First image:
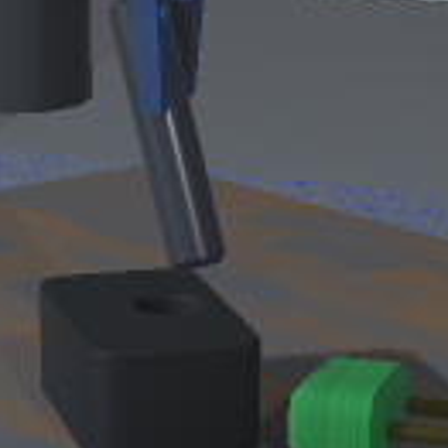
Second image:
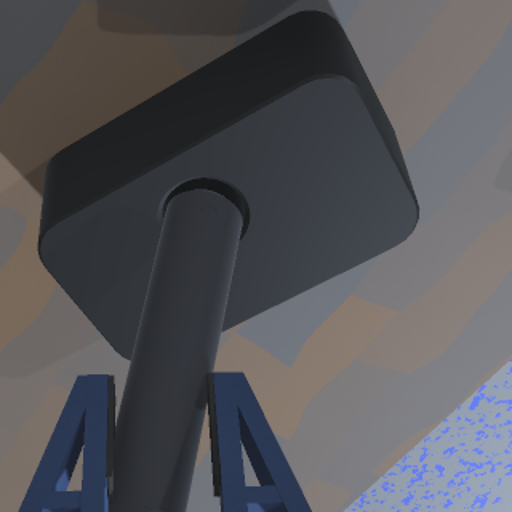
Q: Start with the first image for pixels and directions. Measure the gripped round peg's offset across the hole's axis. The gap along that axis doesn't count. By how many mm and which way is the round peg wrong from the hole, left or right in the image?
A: 7.6 mm right

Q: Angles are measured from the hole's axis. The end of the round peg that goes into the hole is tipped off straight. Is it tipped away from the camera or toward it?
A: toward

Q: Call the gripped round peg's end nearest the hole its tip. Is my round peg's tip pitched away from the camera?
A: No.

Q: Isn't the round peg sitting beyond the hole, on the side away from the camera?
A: No

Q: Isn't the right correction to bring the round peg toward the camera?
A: No

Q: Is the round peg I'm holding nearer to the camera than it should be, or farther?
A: It's nearer than it should be.

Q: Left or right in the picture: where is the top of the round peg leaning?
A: Left

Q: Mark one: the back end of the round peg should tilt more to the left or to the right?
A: right

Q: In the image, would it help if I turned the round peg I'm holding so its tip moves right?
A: No
